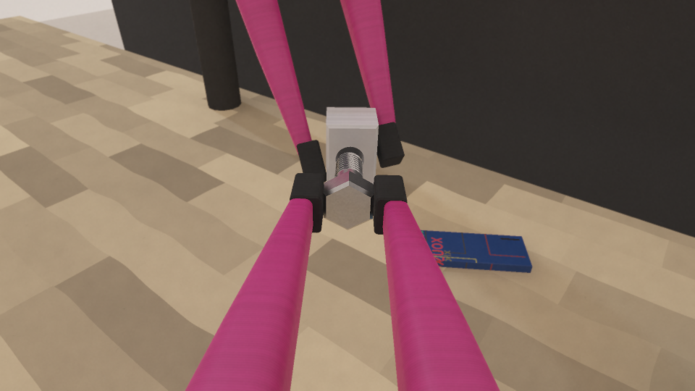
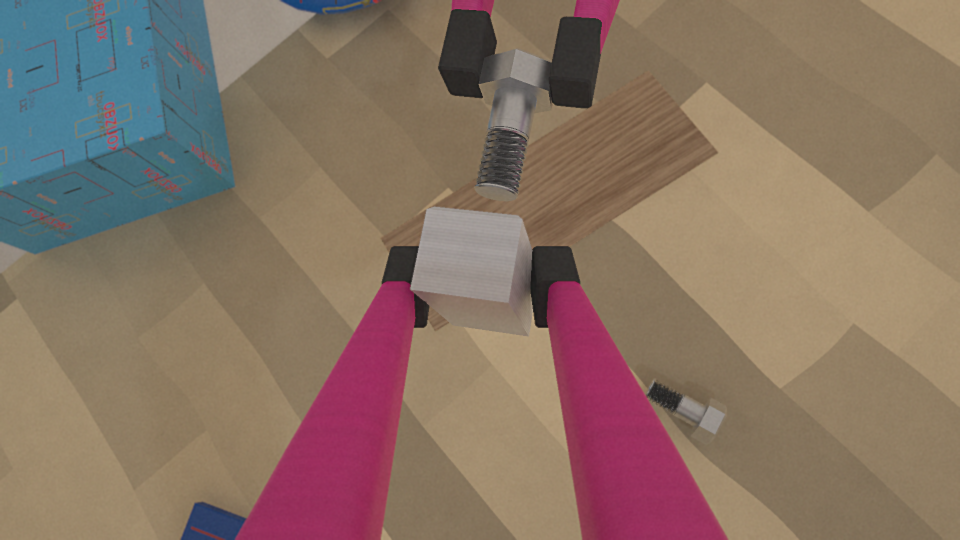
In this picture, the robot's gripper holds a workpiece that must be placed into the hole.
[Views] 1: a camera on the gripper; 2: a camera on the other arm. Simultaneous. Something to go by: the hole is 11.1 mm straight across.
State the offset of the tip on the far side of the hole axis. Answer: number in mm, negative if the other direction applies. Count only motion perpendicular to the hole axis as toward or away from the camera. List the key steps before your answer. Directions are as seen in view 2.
View 2: tip at (495, 194), hole at (489, 232)
View 1: tip at (349, 163), hole at (349, 159)
Let g be the gap along the axis, d the offset away from view 2's camera, and s the offset to the right in view 2
s ≈ 0.0 mm
In view 2 it looks 8.5 mm out along the axis: 0.96 g - 0.3 d = 8.5
In view 1 it looks 1.5 mm out along the axis: 0.48 g + 0.87 d + 0.13 s = 1.5
Solving: g = 8.0 mm, d = -2.7 mm
Answer: -2.7
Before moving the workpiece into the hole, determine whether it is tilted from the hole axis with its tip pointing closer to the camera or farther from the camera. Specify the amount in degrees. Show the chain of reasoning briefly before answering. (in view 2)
Tip at (495, 194)
30 mm back along its center line: (521, 69)
If it were straight, that would be at (517, 72)
The difference has a component of 3.8 px closer to the camera
At about 2.42 px/mm, that's 3.8 / 2.42 = 1.6 mm
Its rear end leans asin(1.6 / 30) = 3° that way, so its tip points farther from the camera
Answer: 3° farther
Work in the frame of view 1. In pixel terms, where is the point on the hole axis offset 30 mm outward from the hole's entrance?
(352, 203)
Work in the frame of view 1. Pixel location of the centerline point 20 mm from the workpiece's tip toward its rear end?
(348, 190)
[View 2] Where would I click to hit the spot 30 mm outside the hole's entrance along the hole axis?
(511, 109)
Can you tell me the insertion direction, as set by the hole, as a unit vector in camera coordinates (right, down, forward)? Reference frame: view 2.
[-0.17, 0.96, -0.24]
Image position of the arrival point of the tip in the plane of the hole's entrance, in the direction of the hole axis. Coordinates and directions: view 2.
(489, 228)
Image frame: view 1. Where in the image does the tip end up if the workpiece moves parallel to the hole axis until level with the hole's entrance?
(348, 153)
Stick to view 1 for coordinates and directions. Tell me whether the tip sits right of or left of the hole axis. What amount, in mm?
0.3 mm left
